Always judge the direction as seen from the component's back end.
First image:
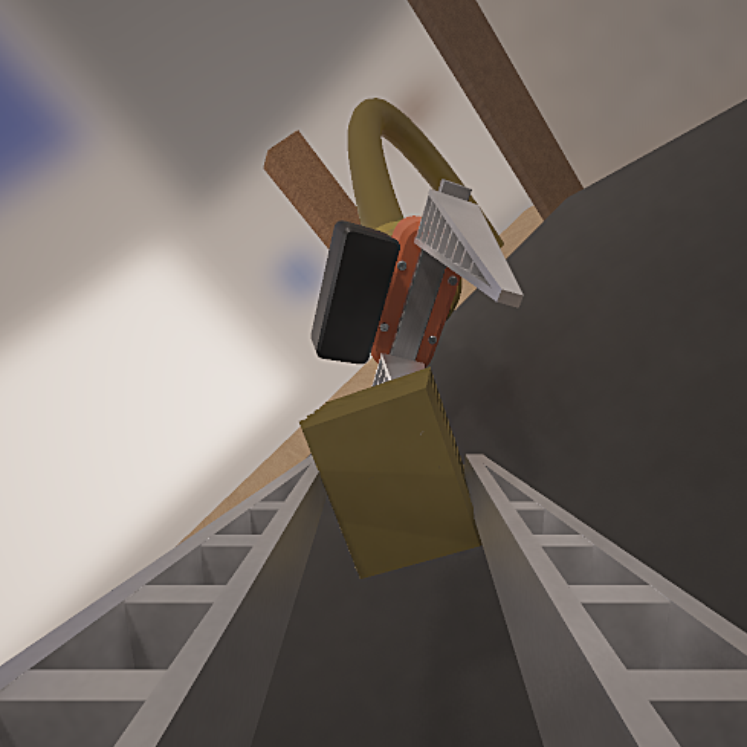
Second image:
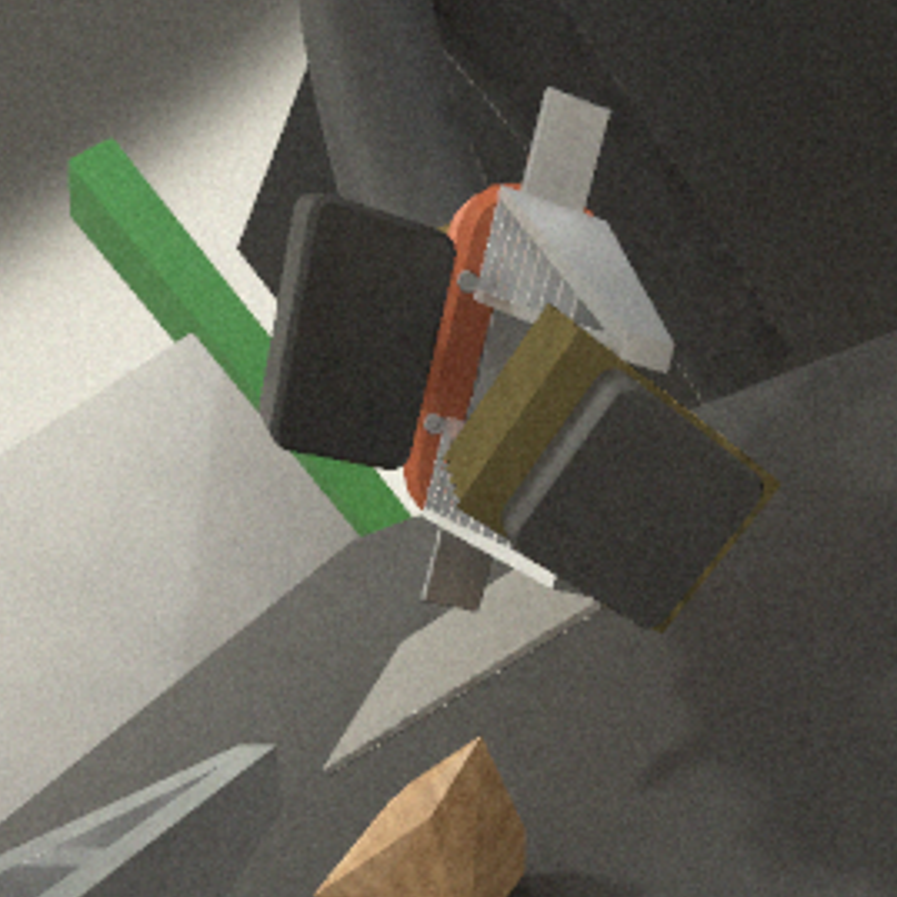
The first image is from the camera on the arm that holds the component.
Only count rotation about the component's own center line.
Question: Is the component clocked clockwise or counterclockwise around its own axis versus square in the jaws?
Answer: Counterclockwise
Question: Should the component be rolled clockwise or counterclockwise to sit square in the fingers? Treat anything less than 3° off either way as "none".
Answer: Clockwise
